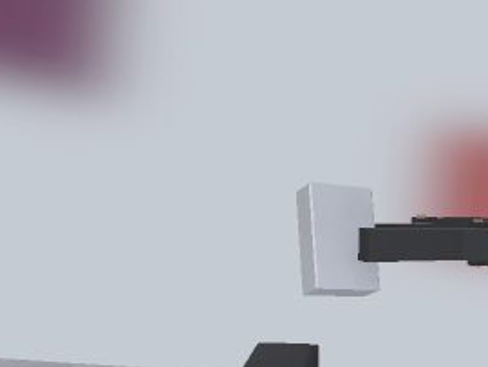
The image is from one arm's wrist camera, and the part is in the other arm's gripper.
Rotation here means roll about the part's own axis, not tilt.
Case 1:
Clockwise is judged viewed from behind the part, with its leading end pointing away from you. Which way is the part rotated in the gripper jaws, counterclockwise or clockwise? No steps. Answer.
Clockwise

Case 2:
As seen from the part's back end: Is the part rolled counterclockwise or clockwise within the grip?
Clockwise
